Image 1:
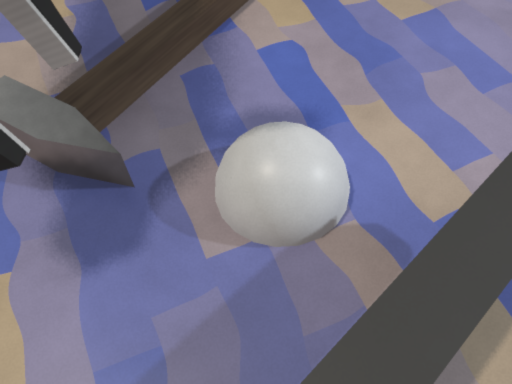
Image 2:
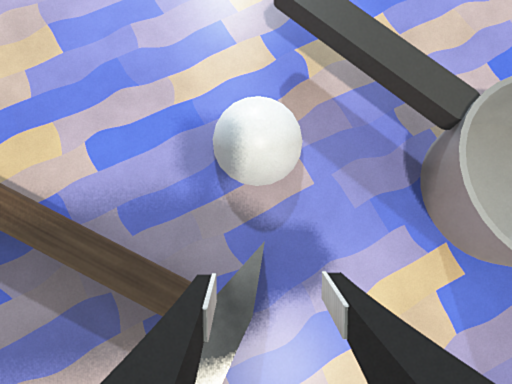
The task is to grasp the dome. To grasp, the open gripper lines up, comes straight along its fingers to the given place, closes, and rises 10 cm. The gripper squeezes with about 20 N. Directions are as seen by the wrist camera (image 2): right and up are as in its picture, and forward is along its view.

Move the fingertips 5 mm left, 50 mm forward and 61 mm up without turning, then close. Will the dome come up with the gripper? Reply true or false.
false
